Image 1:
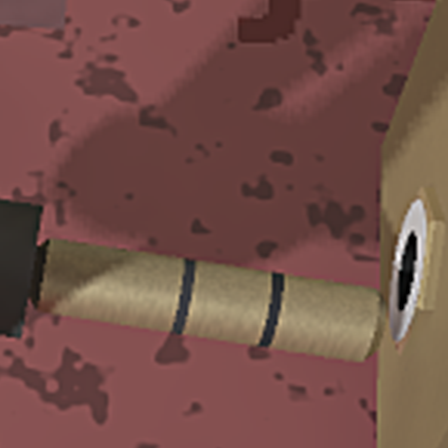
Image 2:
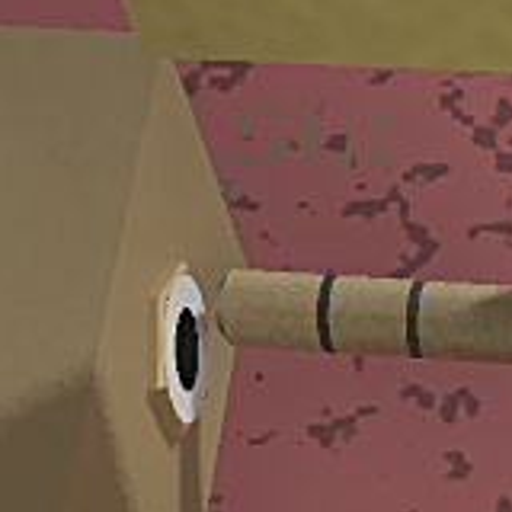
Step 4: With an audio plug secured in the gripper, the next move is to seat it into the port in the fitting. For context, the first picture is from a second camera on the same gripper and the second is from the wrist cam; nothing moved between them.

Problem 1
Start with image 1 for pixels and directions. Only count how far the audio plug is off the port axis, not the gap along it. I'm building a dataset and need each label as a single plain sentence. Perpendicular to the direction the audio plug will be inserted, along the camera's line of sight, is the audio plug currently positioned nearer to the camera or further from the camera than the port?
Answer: It is positioned nearer to the camera.
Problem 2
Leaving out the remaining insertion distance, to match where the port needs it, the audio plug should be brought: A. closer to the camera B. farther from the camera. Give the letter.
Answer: B
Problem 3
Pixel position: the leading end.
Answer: (379, 327)
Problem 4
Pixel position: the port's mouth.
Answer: (407, 271)
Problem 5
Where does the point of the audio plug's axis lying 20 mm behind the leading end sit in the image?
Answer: (147, 290)
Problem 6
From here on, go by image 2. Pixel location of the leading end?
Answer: (223, 307)
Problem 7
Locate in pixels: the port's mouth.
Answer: (186, 349)
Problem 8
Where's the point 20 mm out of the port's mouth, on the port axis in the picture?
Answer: (426, 361)
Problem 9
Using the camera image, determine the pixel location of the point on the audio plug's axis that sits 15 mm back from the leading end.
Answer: (397, 318)
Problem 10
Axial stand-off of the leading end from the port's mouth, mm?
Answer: 2.0 mm
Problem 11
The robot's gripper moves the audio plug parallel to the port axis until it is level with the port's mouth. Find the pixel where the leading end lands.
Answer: (199, 306)
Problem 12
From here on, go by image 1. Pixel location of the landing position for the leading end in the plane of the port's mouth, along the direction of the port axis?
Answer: (403, 329)
